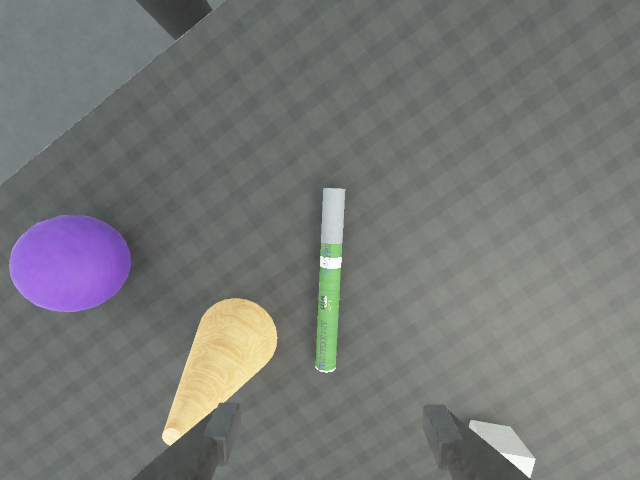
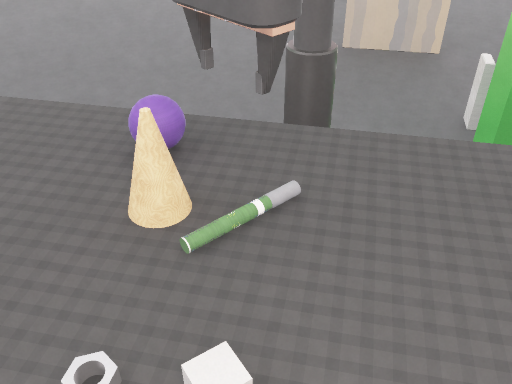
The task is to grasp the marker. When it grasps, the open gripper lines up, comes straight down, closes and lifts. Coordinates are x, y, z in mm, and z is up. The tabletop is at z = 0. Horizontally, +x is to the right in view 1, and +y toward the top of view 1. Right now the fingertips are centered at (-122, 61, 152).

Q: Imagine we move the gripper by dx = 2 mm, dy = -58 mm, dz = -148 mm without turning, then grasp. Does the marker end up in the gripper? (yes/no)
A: yes
